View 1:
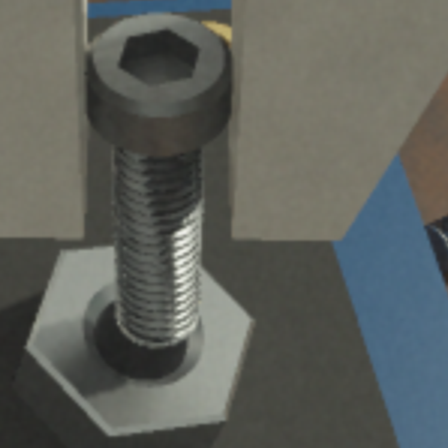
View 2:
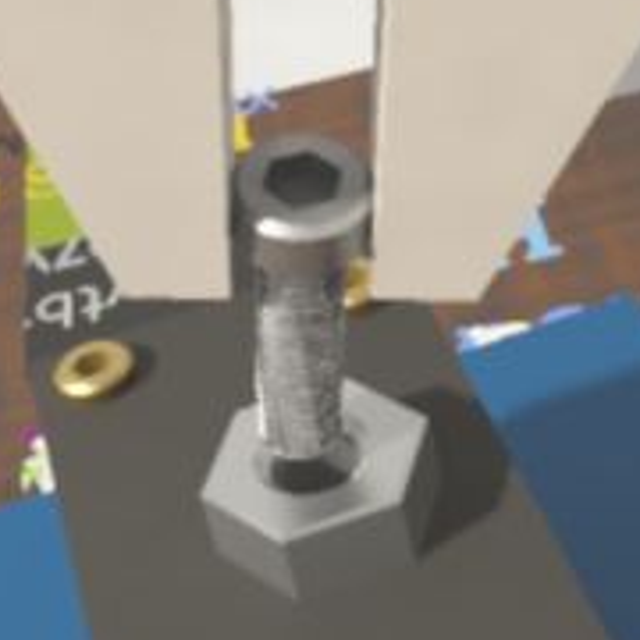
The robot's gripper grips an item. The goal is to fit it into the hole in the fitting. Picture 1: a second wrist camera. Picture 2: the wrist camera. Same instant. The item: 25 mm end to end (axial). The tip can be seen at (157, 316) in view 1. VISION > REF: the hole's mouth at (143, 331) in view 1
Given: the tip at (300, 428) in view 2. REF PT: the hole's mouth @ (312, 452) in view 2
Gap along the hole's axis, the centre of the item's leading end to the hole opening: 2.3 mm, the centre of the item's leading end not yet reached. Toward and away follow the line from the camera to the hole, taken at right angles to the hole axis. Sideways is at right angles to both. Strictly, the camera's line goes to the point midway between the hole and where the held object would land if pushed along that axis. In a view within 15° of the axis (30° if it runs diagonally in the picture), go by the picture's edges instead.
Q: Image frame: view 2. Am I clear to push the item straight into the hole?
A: Not yet. Swing the item's top 10 degrees to the left and 13 degrees away from the viewer, pivoting on its tip. Then push it straight in.
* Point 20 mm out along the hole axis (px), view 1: (212, 181)
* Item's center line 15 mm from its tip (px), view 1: (158, 168)
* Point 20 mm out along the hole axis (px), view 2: (249, 230)
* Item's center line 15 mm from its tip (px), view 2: (301, 286)
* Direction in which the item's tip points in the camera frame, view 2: [-0.01, 0.70, 0.71]
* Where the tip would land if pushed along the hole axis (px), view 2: (307, 452)
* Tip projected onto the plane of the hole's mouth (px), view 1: (149, 332)
